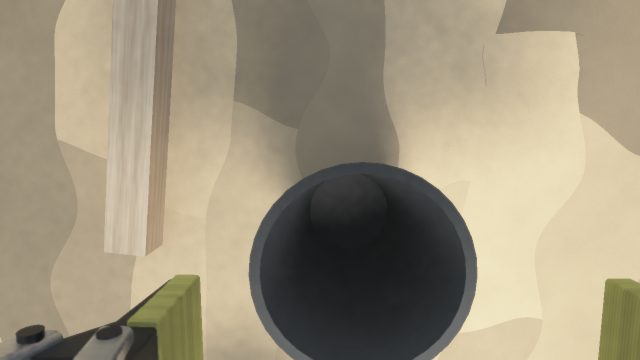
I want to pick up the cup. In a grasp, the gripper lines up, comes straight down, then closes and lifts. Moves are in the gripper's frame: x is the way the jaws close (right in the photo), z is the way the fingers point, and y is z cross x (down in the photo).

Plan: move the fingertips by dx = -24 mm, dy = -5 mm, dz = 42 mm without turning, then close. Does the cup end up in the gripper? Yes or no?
Yes

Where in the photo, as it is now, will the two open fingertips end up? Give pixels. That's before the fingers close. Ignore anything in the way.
[173, 256] and [460, 258]

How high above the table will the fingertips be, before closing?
78 mm
